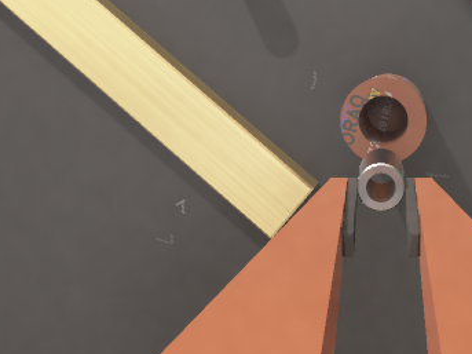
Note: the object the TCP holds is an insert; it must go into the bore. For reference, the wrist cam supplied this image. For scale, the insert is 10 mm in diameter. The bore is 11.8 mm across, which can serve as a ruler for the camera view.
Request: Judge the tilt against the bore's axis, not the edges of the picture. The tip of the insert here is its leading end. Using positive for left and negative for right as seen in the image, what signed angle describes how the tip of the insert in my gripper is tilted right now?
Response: 3°
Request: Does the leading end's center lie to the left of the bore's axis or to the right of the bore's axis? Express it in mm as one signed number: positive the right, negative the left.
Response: -0.1
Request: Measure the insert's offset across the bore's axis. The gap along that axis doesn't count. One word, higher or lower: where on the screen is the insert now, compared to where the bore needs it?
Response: lower
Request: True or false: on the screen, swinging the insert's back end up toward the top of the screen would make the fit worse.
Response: False
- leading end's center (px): (381, 170)
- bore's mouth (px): (383, 120)
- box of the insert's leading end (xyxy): [359, 148, 403, 191]
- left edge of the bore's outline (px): (358, 120)
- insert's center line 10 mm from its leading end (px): (381, 182)
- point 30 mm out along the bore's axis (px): (375, 136)
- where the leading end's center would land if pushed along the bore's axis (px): (383, 165)
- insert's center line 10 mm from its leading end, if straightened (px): (378, 178)
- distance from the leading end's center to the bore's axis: 10.5 mm
